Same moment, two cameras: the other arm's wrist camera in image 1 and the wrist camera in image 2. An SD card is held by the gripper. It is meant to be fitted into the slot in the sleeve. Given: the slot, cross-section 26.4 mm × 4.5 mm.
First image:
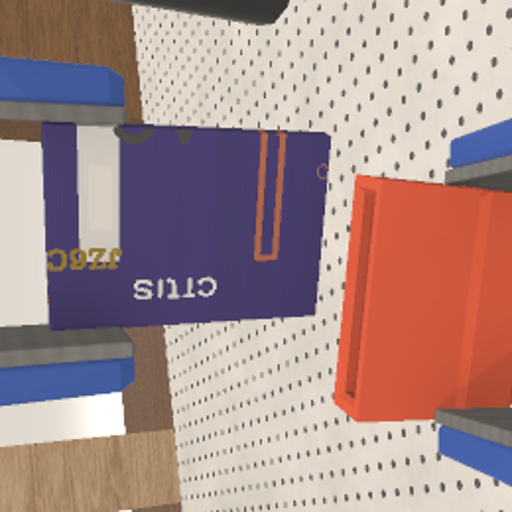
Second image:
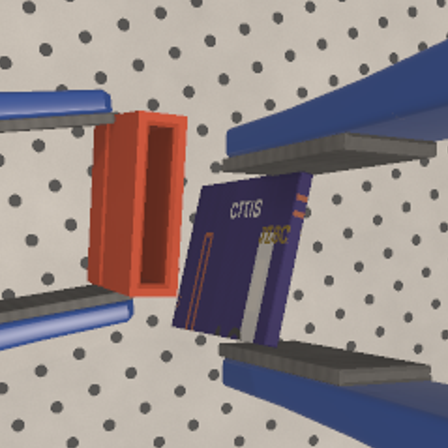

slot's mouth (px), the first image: [356, 297]
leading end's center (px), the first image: [320, 227]
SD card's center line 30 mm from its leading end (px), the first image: [65, 230]
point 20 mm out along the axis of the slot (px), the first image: [195, 291]
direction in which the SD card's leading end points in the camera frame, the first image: [0.87, -0.07, 0.50]
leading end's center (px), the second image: [191, 257]
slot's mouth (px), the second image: [158, 206]
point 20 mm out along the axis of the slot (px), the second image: [211, 211]
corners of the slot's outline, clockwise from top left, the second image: [150, 124], [175, 127], [166, 284], [141, 284]
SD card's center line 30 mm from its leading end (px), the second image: [282, 258]
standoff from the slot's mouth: 3.8 mm
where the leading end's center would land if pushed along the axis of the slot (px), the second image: [182, 255]
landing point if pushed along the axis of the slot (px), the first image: [348, 229]

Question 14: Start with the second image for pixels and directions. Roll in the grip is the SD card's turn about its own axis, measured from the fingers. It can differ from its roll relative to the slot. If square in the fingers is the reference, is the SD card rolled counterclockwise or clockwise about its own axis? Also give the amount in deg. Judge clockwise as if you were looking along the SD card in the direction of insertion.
clockwise, 12°

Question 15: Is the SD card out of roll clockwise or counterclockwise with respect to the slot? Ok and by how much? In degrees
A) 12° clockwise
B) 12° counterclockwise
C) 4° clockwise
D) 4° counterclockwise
A

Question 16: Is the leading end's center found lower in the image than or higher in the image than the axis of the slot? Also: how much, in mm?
lower, 7.6 mm

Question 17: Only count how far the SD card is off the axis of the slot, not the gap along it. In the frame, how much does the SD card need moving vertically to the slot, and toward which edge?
7.6 mm, toward the top edge

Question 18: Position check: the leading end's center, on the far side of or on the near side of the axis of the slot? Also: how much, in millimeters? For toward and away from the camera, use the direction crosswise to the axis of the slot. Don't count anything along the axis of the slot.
far side, 5.6 mm

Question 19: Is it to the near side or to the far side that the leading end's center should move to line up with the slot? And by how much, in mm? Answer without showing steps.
near side, 5.6 mm

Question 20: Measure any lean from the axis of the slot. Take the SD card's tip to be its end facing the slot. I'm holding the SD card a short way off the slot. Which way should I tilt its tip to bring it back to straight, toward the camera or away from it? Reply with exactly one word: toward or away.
toward

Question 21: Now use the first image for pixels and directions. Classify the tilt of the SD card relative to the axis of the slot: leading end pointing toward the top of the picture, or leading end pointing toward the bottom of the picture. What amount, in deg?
up, 5°
